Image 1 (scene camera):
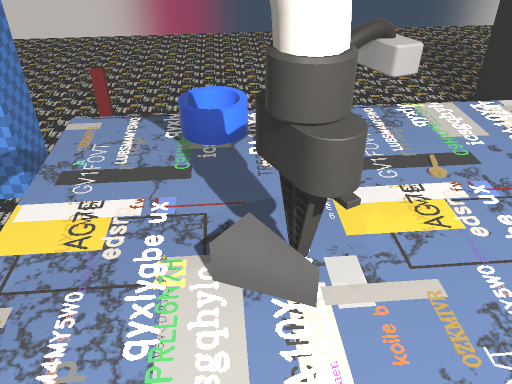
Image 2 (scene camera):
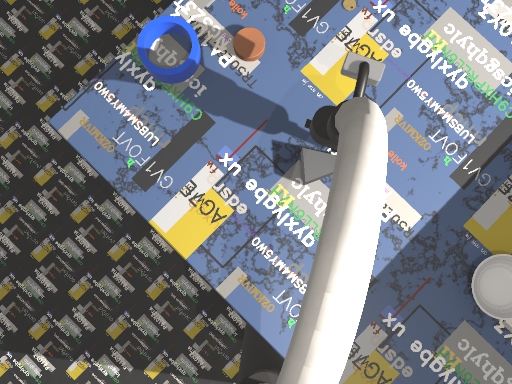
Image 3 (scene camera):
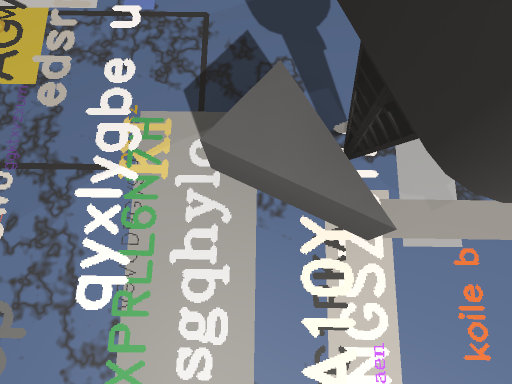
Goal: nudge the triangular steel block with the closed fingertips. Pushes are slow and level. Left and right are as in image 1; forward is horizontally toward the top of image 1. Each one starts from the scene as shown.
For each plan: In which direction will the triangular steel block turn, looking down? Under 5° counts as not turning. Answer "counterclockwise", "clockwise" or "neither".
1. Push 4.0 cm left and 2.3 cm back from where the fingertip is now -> clockwise
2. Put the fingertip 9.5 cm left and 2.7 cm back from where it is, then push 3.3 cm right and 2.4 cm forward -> clockwise
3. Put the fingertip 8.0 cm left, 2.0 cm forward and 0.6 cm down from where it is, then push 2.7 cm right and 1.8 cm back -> neither
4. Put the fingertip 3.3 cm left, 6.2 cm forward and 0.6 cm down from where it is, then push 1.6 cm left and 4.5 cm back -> counterclockwise
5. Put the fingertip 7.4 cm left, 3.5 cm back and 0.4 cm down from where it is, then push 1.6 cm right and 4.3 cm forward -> clockwise
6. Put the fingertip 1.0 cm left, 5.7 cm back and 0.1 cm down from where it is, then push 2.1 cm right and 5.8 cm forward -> counterclockwise
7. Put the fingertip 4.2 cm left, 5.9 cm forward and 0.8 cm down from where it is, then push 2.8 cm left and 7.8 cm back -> counterclockwise
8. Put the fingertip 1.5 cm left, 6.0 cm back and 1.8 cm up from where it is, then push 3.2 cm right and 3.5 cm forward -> counterclockwise
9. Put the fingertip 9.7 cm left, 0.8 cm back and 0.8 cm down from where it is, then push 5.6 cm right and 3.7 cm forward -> clockwise
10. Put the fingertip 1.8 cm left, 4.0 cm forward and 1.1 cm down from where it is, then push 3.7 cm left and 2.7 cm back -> counterclockwise
